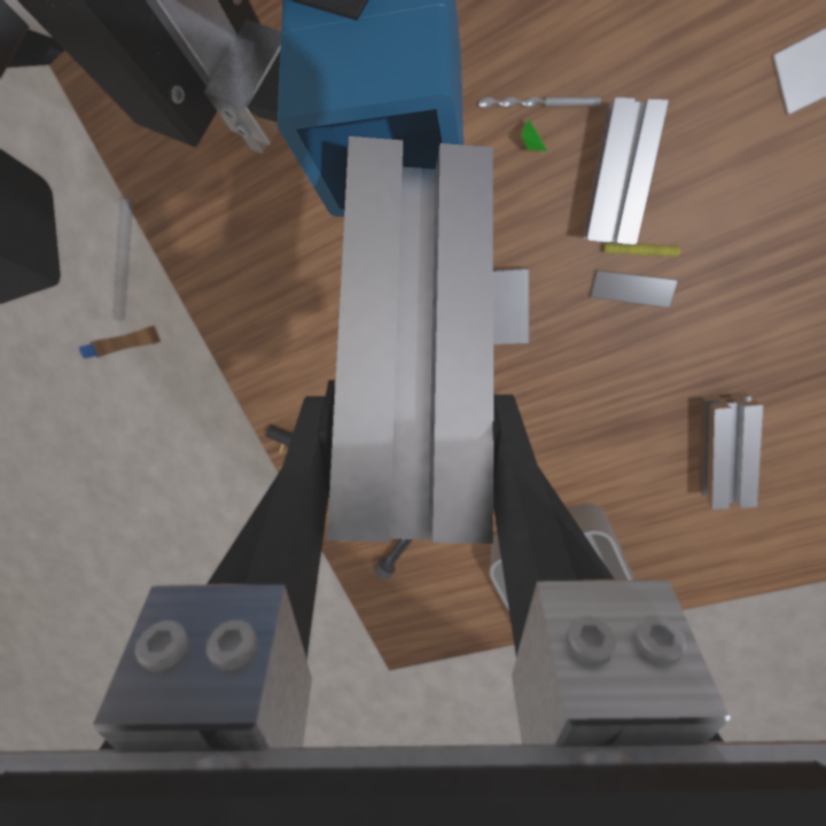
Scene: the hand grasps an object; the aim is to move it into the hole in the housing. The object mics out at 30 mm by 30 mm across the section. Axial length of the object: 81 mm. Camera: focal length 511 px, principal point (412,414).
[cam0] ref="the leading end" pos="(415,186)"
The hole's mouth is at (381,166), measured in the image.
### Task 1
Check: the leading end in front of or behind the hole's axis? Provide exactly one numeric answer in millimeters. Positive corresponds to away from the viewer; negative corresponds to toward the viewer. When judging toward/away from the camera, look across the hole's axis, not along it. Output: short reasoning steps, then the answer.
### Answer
Leading end at (415,186), hole at (381,166)
Gap along the axis ≈ 5.4 mm
Pushed straight in, it lands at (415,165)
Its miss has a component of 0.9 px toward the viewer
Scale that way ≈ 2.76 px/mm
Offset = 0.9 / 2.76 = 0.3 mm
=> -0.3
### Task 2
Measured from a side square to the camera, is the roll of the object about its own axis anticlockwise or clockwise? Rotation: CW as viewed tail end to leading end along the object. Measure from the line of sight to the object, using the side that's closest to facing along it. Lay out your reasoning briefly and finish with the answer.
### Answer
Across its leading end, its midline runs from (351,181) to (478,190)
Square to the camera, that would run from (352,184) to (479,188)
So it's rolled about 4° clockwise
=> Clockwise
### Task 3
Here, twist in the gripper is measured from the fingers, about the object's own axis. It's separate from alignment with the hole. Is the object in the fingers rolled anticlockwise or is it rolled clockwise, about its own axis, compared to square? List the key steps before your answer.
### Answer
Across its leading end, its midline runs from (351,181) to (478,190)
Square in the fingers, that would run from (352,184) to (479,187)
So it's rolled about 4° clockwise
=> Clockwise
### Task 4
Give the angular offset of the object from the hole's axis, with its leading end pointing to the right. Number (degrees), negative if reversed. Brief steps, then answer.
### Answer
Leading end at (415,186)
50 mm back along its center line: (409,392)
If it were straight, that would be at (418,392)
The difference has a component of 8.2 px to the left
At about 4.56 px/mm, that's 8.2 / 4.56 = 1.8 mm
Its tail end leans asin(1.8 / 50) = 2° that way, so its leading end points to the right
=> 2
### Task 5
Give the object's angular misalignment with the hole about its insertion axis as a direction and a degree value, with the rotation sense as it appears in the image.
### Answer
clockwise 15 deg
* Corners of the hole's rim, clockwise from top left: (295,129), (436,108), (451,196), (340,209)
